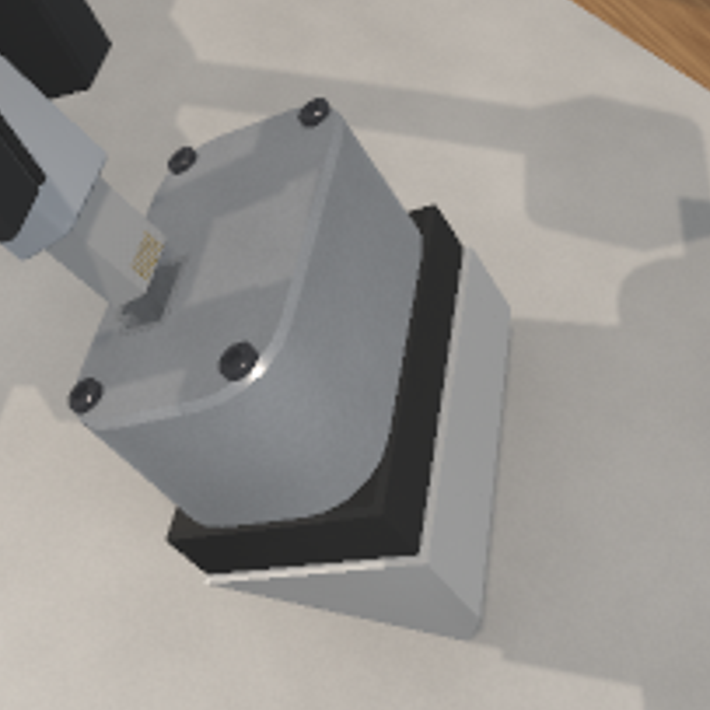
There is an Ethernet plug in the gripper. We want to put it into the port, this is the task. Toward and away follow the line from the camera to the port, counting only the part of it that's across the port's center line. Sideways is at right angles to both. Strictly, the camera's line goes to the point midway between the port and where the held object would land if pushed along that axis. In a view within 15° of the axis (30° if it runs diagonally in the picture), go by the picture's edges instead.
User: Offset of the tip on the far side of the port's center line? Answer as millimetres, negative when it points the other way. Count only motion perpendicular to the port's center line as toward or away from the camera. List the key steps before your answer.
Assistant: Tip at x=142, y=273, port at x=154, y=294
Gap along the axis ≈ 2.4 mm
Pushed straight in, it lands at x=152, y=284
Its miss has a component of 9.0 px away from the camera
Scale that way ≈ 3.35 px/mm
Offset = 9.0 / 3.35 = 2.7 mm
Answer: 2.7
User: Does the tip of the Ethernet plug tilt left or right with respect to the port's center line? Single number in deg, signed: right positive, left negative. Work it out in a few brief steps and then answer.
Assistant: Tip at x=142, y=273
10 mm back along its center line: x=93, y=230
If it were straight, that would be at x=99, y=228
The difference has a component of 6.4 px left
At about 7.03 px/mm, that's 6.4 / 7.03 = 0.9 mm
Its back end leans asin(0.9 / 10) = 5° that way, so its tip points right
Answer: 5
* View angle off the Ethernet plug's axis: 69 degrees
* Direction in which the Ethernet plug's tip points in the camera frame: [0.63, 0.60, 0.50]
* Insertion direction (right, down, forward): [0.51, 0.62, 0.60]
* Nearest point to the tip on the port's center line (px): x=144, y=284
